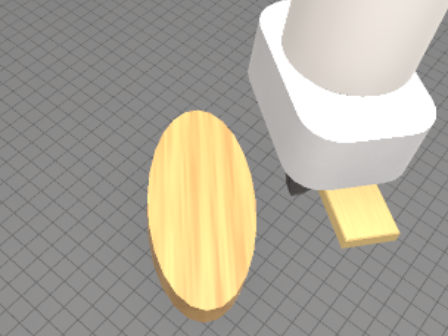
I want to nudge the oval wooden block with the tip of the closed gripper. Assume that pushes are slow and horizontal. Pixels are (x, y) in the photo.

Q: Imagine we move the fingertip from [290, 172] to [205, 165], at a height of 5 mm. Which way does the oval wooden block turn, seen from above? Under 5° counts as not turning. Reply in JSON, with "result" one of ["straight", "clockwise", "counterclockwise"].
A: {"result": "counterclockwise"}
